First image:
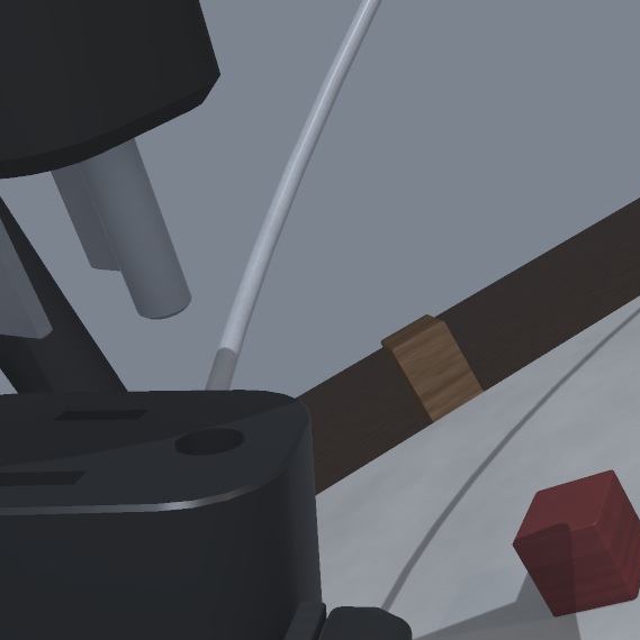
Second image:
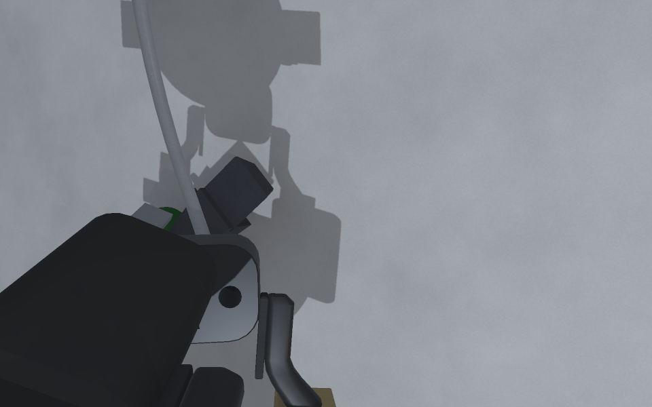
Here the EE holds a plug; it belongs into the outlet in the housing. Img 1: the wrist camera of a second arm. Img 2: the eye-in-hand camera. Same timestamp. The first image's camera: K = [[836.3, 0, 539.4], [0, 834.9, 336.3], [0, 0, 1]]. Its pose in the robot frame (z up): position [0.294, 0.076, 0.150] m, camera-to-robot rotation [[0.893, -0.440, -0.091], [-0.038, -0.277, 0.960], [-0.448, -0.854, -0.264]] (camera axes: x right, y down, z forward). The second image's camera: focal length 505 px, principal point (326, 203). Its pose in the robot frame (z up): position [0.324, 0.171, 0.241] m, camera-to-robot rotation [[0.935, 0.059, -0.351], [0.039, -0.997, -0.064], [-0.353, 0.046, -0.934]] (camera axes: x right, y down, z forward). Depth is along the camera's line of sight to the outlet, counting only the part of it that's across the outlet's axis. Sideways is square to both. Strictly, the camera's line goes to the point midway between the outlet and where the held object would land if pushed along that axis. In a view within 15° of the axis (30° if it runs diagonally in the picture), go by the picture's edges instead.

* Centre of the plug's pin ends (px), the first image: (116, 304)
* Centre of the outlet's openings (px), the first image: (135, 442)
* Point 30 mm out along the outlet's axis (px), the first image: (86, 52)
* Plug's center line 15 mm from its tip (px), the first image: (52, 151)
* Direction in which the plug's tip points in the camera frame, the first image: [0.09, 0.85, 0.53]
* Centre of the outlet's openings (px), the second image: (205, 298)
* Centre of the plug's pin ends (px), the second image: (171, 244)
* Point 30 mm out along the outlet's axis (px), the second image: (186, 339)
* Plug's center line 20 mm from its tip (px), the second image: (138, 288)
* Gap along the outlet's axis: 0.0080 m
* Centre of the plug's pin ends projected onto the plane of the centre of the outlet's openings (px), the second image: (177, 239)
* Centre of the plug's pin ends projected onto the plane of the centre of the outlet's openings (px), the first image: (126, 384)
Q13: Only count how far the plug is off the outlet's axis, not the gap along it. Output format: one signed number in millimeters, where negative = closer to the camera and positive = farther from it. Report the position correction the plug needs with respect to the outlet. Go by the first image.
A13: -15.6
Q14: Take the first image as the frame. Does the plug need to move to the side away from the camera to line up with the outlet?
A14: No
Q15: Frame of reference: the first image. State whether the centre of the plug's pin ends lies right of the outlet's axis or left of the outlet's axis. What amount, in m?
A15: 0.0001 m left
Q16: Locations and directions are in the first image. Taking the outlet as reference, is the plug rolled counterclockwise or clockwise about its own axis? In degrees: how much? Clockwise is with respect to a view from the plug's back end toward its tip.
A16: 24 deg clockwise
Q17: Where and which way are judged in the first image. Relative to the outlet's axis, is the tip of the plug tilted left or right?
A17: Right
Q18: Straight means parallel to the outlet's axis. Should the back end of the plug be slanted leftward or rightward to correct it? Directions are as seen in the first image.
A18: It should be slanted rightward.
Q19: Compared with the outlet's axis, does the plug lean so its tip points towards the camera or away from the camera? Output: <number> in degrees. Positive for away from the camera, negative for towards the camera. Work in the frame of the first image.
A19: 11
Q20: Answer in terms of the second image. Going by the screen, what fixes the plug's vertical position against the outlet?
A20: Bring it lower
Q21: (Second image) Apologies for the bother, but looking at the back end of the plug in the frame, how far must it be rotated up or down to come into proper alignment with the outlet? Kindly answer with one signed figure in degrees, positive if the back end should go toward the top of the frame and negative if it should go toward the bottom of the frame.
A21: +15°
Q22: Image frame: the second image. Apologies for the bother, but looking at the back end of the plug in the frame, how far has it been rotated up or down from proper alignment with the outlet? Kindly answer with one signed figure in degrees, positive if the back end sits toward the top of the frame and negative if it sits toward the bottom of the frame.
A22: -15°
